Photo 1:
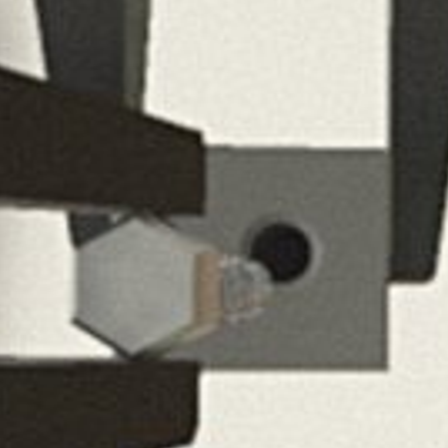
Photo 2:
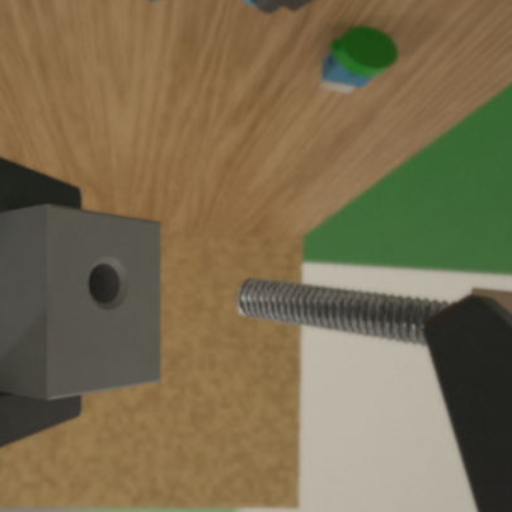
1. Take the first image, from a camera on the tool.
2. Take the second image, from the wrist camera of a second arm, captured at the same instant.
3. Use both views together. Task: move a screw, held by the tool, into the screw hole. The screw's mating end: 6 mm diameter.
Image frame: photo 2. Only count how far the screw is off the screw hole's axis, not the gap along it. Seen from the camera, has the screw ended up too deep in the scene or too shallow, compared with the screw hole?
Too deep
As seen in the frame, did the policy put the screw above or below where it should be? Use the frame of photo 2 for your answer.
Below
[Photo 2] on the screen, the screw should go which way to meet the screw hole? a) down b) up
b
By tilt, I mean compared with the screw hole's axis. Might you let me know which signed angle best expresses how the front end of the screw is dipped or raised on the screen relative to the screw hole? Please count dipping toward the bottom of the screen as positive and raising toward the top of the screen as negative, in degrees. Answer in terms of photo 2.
-7°
